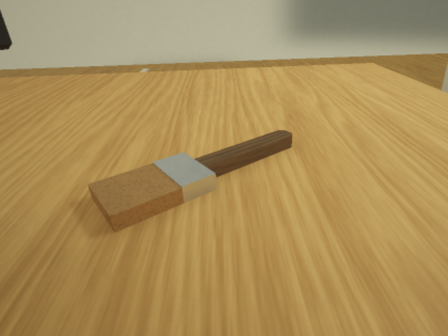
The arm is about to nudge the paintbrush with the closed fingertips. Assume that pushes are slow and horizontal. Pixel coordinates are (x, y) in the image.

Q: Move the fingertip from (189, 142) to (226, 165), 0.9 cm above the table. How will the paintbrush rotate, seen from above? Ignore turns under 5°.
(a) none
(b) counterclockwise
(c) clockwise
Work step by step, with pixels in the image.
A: In the image, it goes mostly right.
The center of mass is at (194, 171).
The push's line passes above the center of mass.
Pushing right, above the center of mass, turns it clockwise.
Answer: c
